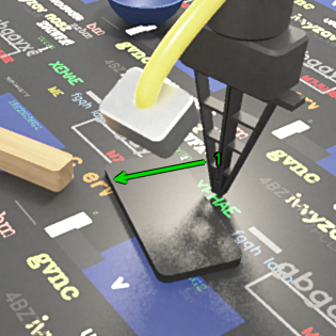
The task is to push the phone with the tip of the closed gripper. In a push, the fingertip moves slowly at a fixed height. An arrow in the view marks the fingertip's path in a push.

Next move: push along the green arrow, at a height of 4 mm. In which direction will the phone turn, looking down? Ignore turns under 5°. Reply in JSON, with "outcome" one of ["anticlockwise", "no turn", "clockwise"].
{"outcome": "anticlockwise"}
